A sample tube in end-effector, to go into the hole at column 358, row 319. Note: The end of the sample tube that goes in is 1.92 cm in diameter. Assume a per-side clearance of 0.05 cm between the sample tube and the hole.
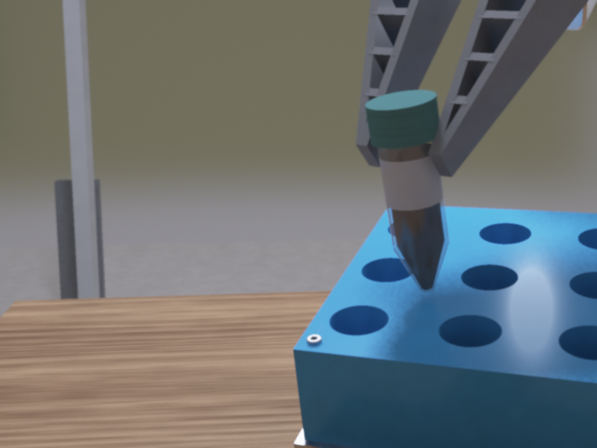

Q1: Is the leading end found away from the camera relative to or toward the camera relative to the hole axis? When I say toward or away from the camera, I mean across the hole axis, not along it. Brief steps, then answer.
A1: Leading end at (427,289), hole at (358,319)
Gap along the axis ≈ 3.0 mm
Pushed straight in, it lands at (427,296)
Its miss has a component of 19.0 px away from the camera
Scale that way ≈ 1.44 px/mm
Offset = 19.0 / 1.44 = 13.2 mm
Answer: Away
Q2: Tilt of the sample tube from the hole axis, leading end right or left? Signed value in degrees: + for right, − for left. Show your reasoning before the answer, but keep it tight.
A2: Leading end at (427,289)
50 mm back along its center line: (408,153)
If it were straight, that would be at (420,154)
The difference has a component of 12.0 px left
At about 3.08 px/mm, that's 12.0 / 3.08 = 3.9 mm
Its back end leans asin(3.9 / 50) = 4° that way, so its leading end points right
Answer: +4
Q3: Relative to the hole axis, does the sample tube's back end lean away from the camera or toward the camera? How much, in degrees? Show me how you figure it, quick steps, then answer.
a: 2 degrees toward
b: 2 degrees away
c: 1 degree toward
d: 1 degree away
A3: If it were straight, the sample tube would be seen about 62° from end-on
It's seen about 64° from end-on
Its back end leans 64 - 62 = 2° away from the camera, so its leading end points toward the camera
Answer: b
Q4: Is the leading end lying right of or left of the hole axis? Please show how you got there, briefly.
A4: Leading end at (427,289), hole at (358,319)
Gap along the axis ≈ 3.0 mm
Pushed straight in, it lands at (427,296)
Its miss has a component of 70.2 px right
Scale that way ≈ 2.91 px/mm
Offset = 70.2 / 2.91 = 24.1 mm
Answer: Right
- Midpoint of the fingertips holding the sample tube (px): (403,160)
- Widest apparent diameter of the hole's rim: 59 px
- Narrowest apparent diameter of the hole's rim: 30 px
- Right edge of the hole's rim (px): (388,318)
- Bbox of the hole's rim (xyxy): [329, 305, 388, 335]
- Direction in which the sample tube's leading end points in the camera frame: [0.18, 0.92, 0.35]
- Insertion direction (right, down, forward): [0.10, 0.91, 0.40]
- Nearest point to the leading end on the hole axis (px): (358,312)
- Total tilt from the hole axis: 5 degrees
